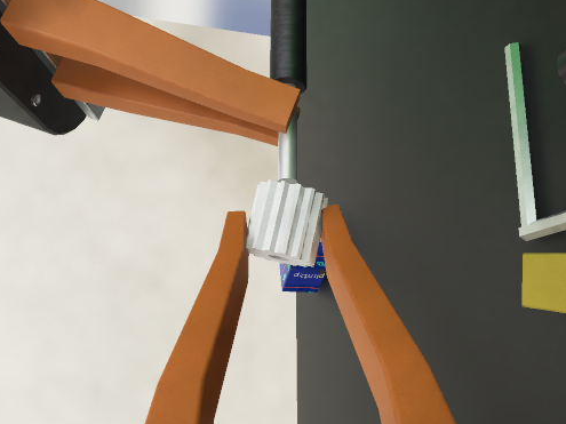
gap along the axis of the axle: 4.6 mm
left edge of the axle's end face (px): (277, 181)
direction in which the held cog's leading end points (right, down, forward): [0.21, -0.96, 0.21]
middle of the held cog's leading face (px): (293, 193)
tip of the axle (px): (287, 181)
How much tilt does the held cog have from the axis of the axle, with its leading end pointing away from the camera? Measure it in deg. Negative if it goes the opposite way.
-3
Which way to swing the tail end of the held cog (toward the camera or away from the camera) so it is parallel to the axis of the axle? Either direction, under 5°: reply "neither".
neither
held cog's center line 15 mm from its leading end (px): (284, 233)
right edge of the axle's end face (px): (297, 181)
